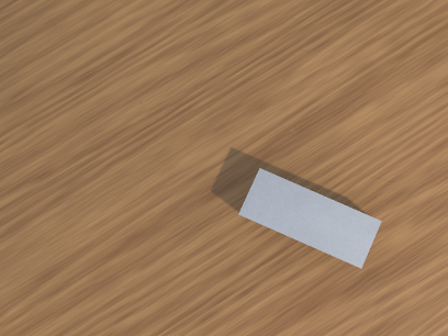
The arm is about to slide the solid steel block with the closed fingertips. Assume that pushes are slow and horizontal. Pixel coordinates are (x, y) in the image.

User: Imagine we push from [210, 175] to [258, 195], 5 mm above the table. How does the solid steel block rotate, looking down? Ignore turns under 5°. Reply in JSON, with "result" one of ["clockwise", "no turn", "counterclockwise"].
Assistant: {"result": "no turn"}
